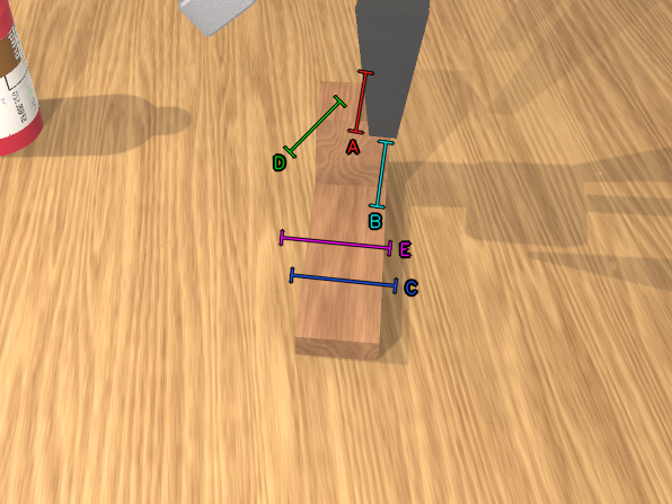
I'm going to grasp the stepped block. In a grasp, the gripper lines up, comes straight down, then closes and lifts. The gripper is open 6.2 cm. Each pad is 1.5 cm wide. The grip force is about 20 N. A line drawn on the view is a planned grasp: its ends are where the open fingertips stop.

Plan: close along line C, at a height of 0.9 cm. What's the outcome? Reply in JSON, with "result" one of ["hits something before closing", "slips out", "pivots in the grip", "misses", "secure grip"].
{"result": "secure grip"}
